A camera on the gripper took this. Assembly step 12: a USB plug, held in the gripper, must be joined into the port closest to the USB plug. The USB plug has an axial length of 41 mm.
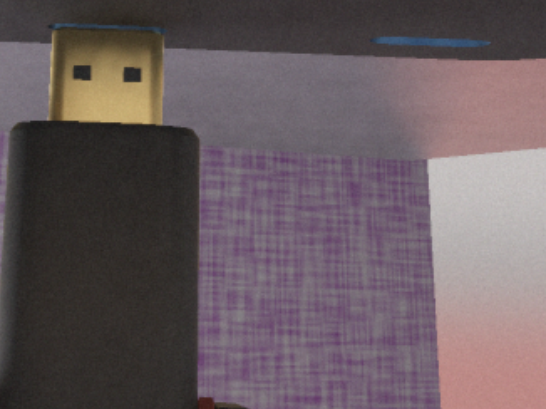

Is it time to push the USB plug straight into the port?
Yes. It's lined up and straight, so slide it straight in.
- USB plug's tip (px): (108, 30)
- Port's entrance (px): (107, 28)
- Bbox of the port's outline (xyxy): [48, 23, 166, 34]
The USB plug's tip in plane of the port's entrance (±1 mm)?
Yes
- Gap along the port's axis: 0.0002 m
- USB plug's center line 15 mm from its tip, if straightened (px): (101, 244)
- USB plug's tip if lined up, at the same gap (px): (107, 31)
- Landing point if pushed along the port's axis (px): (108, 28)
